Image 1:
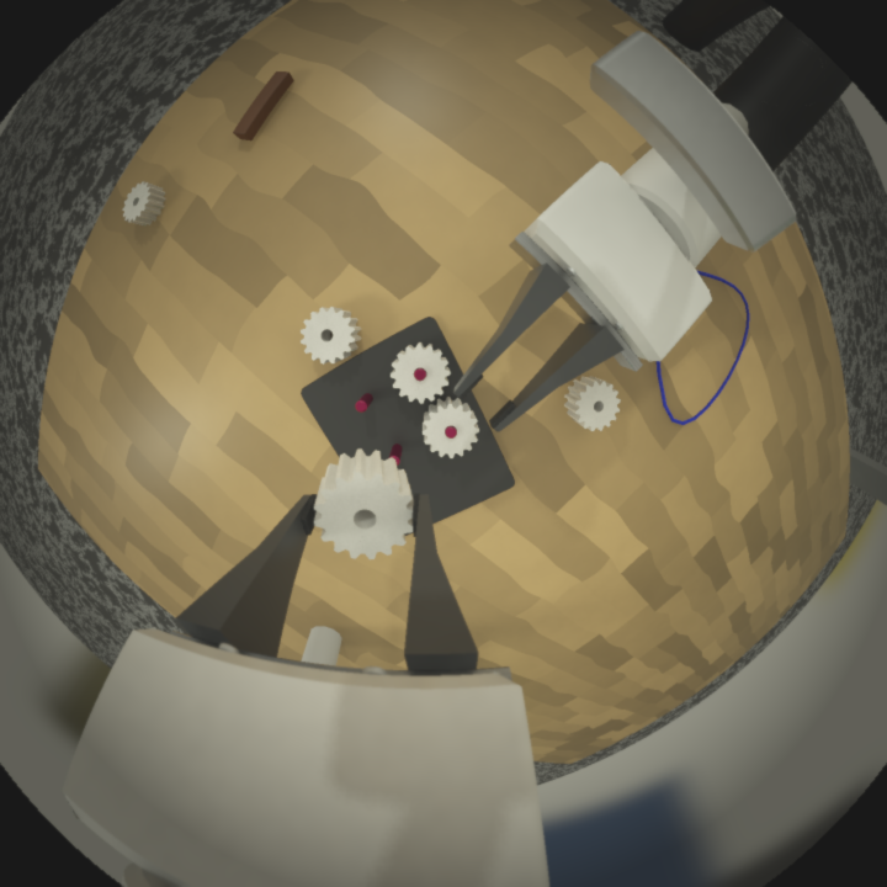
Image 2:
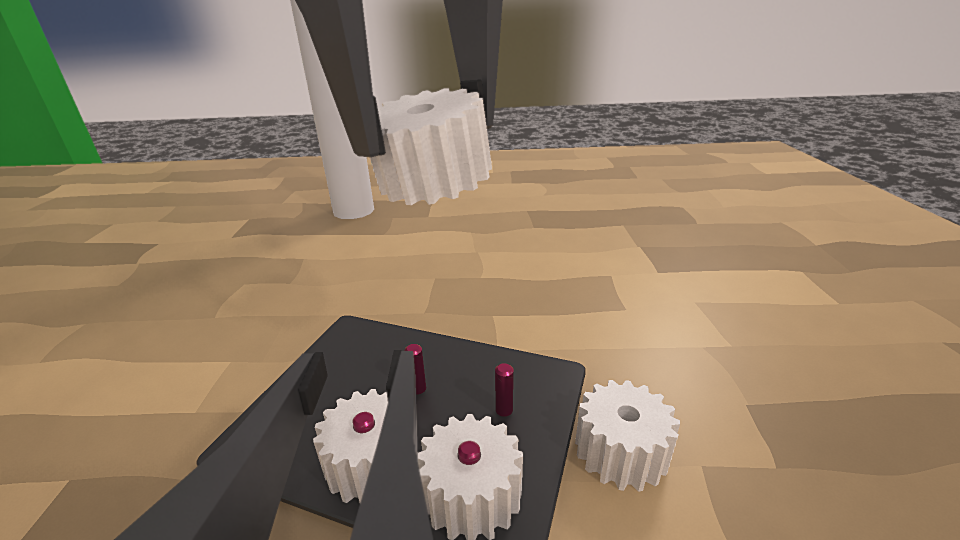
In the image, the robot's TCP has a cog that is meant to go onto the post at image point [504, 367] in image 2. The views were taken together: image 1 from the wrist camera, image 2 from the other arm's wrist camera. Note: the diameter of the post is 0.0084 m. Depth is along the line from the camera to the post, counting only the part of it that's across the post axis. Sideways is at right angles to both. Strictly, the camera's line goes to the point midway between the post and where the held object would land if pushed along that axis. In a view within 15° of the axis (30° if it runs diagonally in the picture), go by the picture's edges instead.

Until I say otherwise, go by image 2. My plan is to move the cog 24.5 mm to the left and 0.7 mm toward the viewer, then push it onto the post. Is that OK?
Not yet. That move goes the wrong way. Swing the cog's rear end 7° to the right and 6° away from the viewer, pivoting on its leading end. Shift the cog 24.5 mm to the right and 0.7 mm toward the viewer. Then push it straight on.
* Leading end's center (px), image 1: (365,491)
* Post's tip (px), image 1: (360,406)
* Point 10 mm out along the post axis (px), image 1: (357,410)
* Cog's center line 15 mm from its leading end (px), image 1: (364,508)
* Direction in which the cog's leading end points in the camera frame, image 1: [-0.20, -0.33, 0.92]
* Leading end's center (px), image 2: (435,176)
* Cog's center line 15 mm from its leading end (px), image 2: (426,135)
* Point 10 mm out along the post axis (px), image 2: (504,350)
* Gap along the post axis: 89.4 mm
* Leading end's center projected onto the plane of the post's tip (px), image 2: (450,368)
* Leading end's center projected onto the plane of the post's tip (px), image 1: (387,430)
